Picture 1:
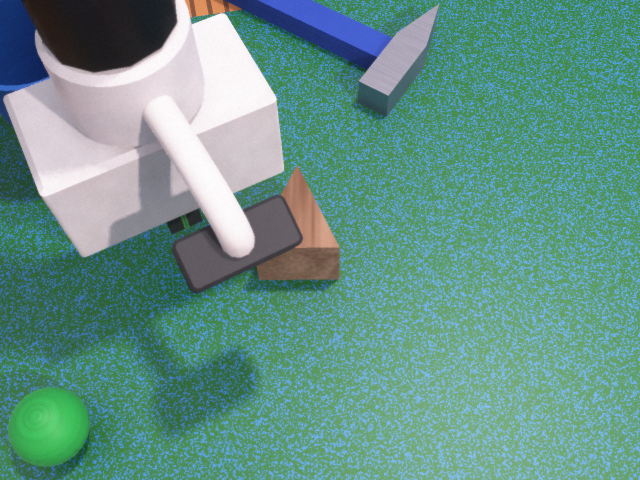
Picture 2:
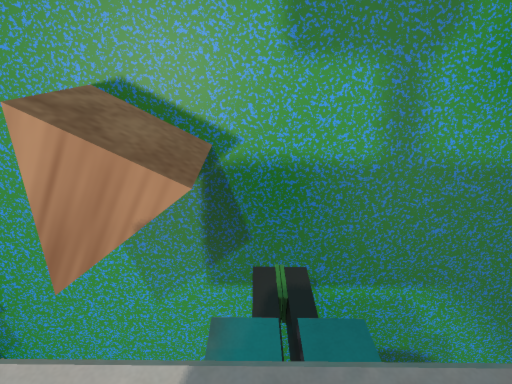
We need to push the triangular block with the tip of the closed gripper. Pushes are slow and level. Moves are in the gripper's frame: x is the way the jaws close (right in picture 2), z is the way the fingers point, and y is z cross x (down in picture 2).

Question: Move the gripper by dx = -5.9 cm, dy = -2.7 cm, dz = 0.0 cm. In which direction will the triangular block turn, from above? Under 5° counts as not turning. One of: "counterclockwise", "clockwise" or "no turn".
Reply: clockwise

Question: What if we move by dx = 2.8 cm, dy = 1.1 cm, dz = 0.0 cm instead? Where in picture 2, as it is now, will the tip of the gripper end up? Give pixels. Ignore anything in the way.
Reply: [349, 300]

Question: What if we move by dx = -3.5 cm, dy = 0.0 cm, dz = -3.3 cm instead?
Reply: [155, 360]

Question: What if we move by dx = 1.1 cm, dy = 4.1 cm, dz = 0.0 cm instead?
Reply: [300, 350]

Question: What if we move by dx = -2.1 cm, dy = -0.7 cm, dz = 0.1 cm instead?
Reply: [219, 259]
